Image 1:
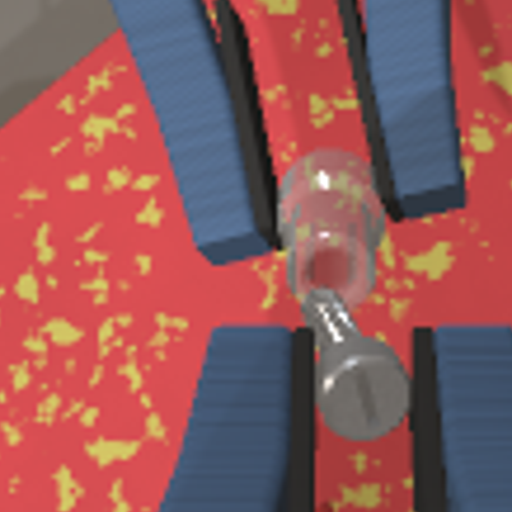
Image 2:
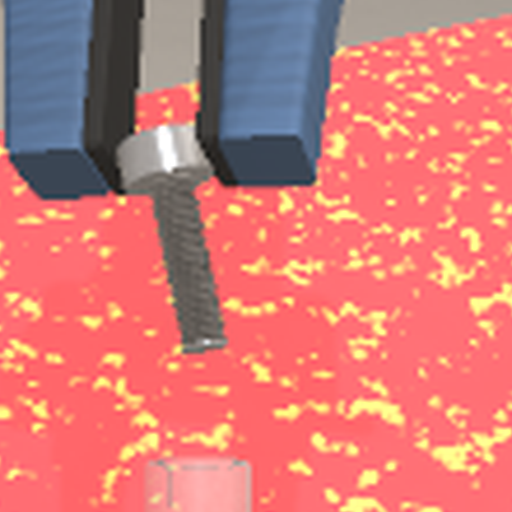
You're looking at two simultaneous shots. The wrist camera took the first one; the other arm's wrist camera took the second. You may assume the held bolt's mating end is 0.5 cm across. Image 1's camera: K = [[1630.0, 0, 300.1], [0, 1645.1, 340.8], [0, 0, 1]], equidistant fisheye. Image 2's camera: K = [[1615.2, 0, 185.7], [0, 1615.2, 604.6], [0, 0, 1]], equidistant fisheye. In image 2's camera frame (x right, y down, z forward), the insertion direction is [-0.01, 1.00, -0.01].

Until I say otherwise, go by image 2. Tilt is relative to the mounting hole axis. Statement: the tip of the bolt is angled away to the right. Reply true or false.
true
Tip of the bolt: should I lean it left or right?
Left.
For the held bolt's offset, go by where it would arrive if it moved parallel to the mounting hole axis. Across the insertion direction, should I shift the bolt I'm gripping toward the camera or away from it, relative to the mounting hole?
I should shift it away from the camera.
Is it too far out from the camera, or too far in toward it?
Too far in toward the camera, 1.9 mm.
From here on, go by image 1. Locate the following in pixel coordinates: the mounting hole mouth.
[331, 275]
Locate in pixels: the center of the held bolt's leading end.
[322, 306]
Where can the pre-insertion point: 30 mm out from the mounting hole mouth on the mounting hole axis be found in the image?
[332, 407]
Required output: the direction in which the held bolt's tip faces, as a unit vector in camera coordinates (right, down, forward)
[-0.19, -0.42, 0.89]
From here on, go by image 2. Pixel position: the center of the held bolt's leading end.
[206, 348]
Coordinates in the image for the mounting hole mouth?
[198, 462]
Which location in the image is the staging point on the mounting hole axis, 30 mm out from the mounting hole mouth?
[200, 173]
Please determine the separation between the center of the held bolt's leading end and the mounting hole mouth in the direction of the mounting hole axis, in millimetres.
11.3
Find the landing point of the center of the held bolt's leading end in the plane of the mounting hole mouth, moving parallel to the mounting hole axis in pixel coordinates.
[205, 460]
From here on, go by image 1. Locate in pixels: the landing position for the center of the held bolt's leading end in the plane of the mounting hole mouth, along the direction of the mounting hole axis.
[322, 262]
